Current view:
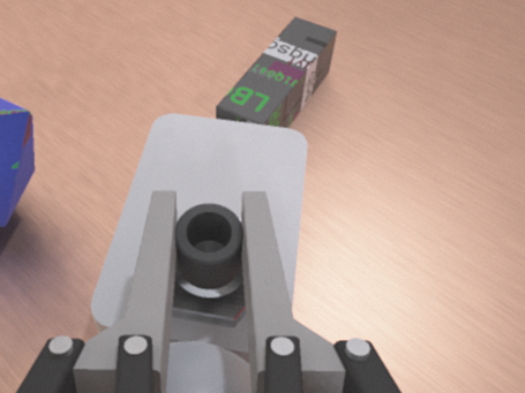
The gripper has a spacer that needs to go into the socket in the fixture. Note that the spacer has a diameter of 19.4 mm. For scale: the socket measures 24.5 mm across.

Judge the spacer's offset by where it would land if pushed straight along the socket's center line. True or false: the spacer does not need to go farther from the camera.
False
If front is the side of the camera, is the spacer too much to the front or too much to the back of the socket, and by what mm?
Too much to the front, 1.1 mm.
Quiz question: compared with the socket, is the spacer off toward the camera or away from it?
Toward it
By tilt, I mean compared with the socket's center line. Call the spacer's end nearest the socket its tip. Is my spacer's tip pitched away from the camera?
Yes.
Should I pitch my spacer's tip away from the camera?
No.
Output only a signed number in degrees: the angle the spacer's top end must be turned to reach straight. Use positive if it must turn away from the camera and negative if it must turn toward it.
5
